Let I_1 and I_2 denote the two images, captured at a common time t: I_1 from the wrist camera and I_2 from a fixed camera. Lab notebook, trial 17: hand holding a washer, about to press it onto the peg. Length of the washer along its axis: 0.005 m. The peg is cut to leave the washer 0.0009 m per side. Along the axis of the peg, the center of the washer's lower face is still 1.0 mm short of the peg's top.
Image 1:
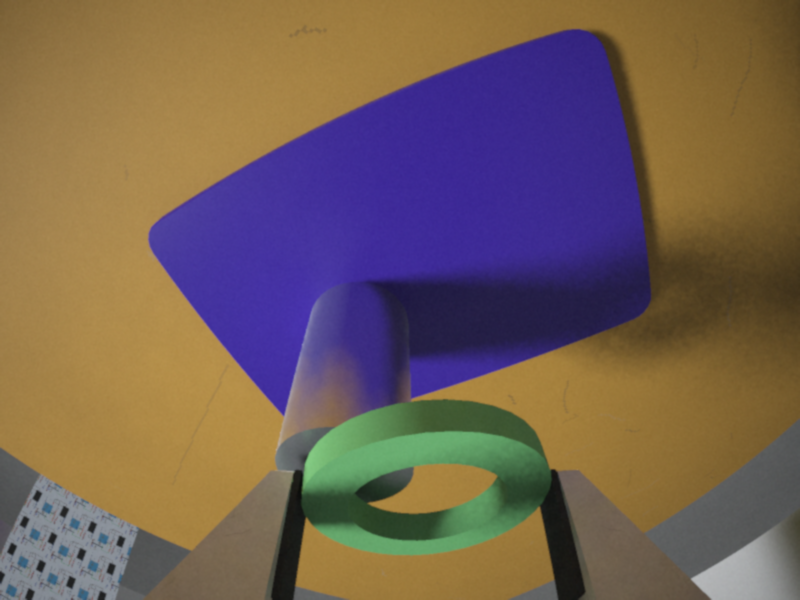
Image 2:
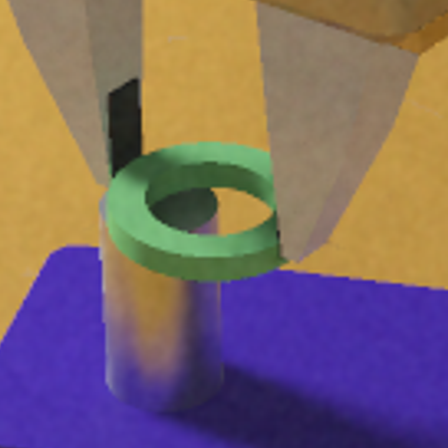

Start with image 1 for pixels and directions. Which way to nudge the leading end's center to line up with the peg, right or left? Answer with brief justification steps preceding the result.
Leading end at (425, 478), peg at (343, 470)
Gap along the axis ≈ 1.0 mm
Pushed straight on, it lands at (424, 472)
Its miss has a component of 81.1 px right
Scale that way ≈ 6.54 px/mm
Offset = 81.1 / 6.54 = 12.4 mm
Final answer: left
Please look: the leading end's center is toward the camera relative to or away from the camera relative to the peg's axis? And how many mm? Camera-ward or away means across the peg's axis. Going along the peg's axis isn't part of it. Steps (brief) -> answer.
Image 1: leading end at (425, 478), peg at (343, 470)
Image 2: leading end at (210, 223), peg at (158, 205)
Let g be the gap along the axis, d the offset away from image 1's camera, and s the offset to the right in image 1
s ≈ 12.4 mm
In image 1 it looks 0.2 mm out along the axis: 0.83 g + 0.55 d - 0.06 s = 0.2
In image 2 it looks -3.6 mm out along the axis: 0.85 g - 0.39 d - 0.36 s = -3.6
Solving: g = 1.1 mm, d = 0.1 mm
Final answer: away, 0.1 mm
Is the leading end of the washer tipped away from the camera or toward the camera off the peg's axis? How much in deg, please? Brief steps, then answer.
If it were straight, the washer would be seen about 57° from end-on
It's seen about 58° from end-on
Its rear end leans 58 - 57 = 1° away from the camera, so its leading end points toward the camera
Final answer: toward, 1°
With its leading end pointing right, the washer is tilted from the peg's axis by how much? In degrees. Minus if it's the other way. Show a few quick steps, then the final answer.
Leading end at (425, 478)
10 mm back along its center line: (431, 536)
If it were straight, that would be at (428, 536)
The difference has a component of 3.6 px right
At about 7.2 px/mm, that's 3.6 / 7.2 = 0.5 mm
Its rear end leans asin(0.5 / 10) = 3° that way, so its leading end points left
Final answer: -3
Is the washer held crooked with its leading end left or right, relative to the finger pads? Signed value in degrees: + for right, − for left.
-4
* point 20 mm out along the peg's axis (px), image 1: (333, 593)
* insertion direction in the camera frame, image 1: [-0.01, -0.55, 0.83]
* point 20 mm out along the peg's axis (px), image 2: (154, 108)
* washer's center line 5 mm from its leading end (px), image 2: (210, 200)
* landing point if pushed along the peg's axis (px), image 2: (210, 228)
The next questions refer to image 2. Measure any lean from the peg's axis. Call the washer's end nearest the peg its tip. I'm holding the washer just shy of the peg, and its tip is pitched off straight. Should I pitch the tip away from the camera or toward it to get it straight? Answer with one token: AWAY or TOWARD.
TOWARD
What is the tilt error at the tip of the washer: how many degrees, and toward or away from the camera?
2° away from the camera
